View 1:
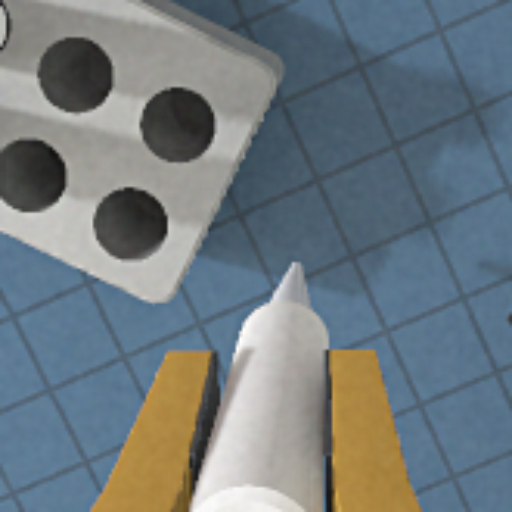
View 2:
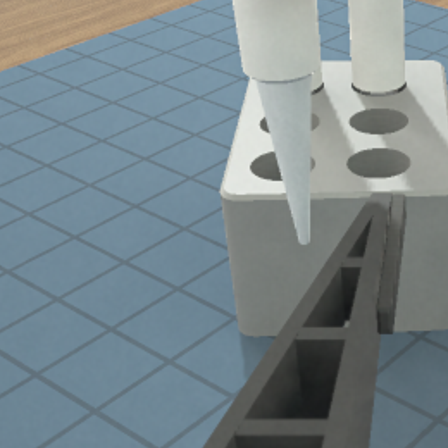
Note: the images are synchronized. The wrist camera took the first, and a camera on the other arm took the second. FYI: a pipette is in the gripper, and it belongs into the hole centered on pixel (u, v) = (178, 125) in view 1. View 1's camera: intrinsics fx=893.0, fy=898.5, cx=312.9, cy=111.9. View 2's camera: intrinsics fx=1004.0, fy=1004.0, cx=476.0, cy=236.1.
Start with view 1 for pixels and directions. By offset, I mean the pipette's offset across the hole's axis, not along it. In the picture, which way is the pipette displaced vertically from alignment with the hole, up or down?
Down
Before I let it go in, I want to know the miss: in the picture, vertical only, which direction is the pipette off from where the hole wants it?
Down
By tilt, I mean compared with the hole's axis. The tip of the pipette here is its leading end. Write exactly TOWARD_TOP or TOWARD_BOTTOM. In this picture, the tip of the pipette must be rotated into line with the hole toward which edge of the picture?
TOWARD_BOTTOM
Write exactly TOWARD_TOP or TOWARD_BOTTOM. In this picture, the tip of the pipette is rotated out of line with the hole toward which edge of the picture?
TOWARD_TOP
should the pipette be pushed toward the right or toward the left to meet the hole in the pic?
toward the left
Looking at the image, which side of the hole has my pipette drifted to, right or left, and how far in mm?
Right, 23.0 mm
